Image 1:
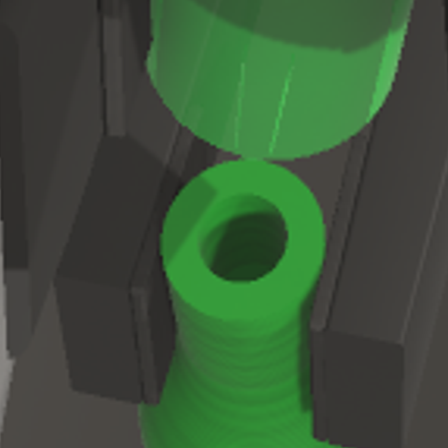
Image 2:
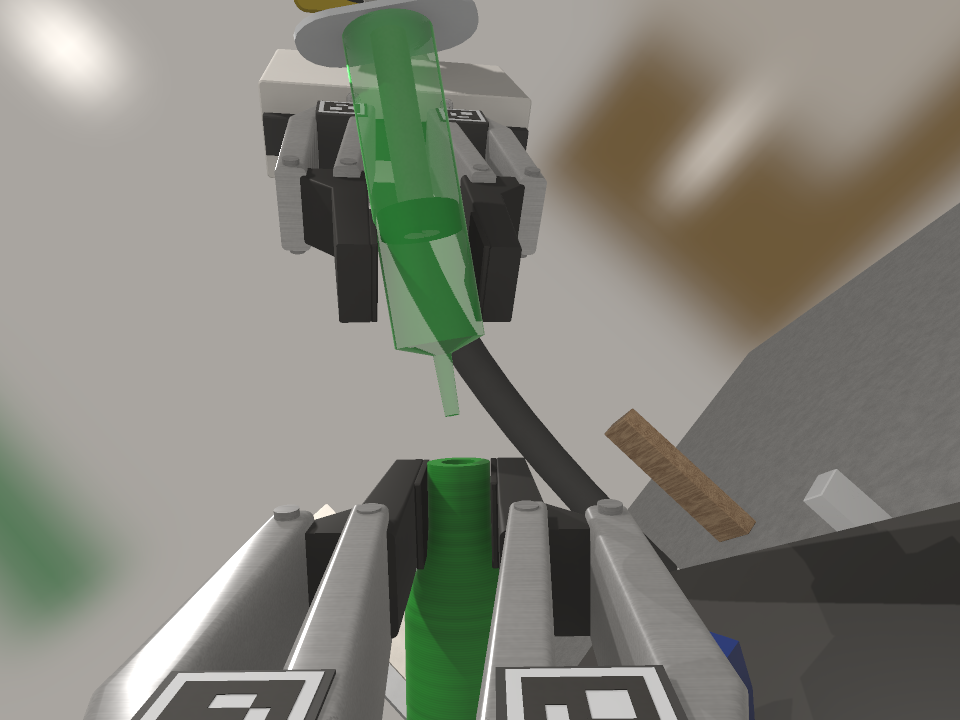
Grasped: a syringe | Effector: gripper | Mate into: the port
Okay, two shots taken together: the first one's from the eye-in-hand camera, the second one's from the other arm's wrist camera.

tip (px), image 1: (254, 143)
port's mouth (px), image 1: (242, 237)
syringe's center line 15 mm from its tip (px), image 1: (268, 54)
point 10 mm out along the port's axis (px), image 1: (234, 186)
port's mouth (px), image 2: (458, 461)
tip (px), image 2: (452, 415)
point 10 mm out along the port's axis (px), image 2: (457, 420)
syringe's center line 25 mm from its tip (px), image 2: (434, 311)
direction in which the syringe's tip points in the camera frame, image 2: [0.17, 0.99, 0.02]
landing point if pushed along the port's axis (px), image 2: (453, 463)
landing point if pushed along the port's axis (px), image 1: (262, 203)
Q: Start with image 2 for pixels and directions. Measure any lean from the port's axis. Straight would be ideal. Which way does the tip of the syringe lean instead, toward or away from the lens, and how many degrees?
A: Away from the lens, 2°
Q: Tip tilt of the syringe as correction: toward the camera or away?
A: As correction, the tip should be tilted 2° toward the camera.
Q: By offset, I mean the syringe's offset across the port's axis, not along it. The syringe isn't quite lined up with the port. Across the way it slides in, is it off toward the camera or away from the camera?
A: toward
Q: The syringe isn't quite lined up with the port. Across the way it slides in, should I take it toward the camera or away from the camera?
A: away
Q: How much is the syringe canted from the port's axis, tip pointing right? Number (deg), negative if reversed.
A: +8
